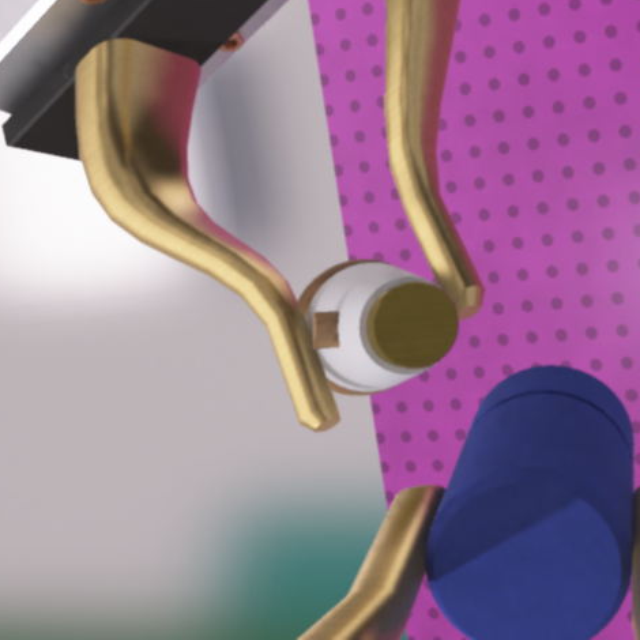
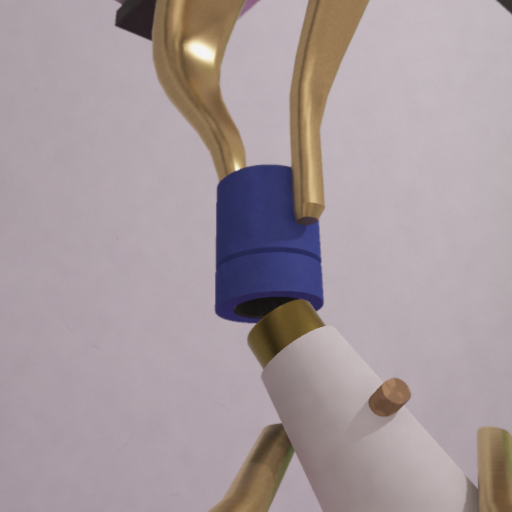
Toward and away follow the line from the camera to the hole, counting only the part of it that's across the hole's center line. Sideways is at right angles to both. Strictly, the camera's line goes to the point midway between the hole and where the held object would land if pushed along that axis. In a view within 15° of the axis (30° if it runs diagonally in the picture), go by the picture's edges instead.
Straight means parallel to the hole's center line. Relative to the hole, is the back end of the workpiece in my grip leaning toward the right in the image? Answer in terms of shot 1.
No
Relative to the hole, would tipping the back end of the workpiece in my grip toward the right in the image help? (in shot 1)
Yes
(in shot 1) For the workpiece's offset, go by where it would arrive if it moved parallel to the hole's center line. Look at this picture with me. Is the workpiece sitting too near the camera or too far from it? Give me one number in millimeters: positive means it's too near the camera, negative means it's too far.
+3.8 mm
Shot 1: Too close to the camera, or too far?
Too close.
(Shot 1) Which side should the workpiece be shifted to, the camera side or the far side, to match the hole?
The far side, 3.8 mm.
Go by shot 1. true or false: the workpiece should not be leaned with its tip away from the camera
false
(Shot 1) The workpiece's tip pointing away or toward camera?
toward
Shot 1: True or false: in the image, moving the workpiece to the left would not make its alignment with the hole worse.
False
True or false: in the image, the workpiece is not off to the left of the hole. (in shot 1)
False
